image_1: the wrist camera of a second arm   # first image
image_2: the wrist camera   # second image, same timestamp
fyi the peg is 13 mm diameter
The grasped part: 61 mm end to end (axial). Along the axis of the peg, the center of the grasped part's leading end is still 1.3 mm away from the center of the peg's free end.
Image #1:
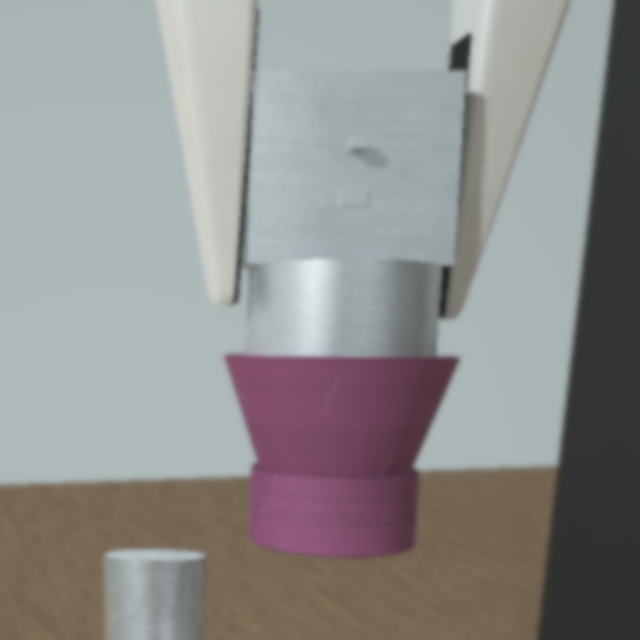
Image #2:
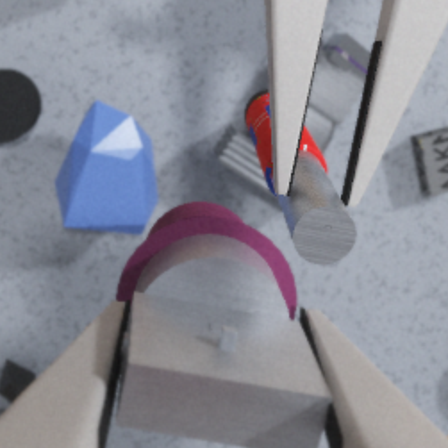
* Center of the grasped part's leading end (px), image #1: (330, 540)
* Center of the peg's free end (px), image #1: (155, 554)
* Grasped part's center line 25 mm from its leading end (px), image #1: (338, 359)
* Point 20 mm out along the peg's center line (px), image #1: (156, 401)
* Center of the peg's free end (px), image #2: (324, 236)
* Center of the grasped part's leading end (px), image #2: (198, 254)
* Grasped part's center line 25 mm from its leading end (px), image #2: (206, 302)
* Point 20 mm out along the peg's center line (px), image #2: (345, 281)
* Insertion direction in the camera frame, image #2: [-0.02, -0.36, 0.93]
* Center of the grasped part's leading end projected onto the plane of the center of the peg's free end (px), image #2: (198, 251)
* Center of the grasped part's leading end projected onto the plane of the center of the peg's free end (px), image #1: (330, 550)
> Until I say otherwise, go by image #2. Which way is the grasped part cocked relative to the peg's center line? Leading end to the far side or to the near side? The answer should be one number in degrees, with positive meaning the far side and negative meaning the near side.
6
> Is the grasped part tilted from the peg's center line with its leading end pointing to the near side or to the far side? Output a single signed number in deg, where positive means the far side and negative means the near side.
6
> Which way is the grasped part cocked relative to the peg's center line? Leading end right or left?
Left
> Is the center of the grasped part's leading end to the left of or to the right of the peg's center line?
Left
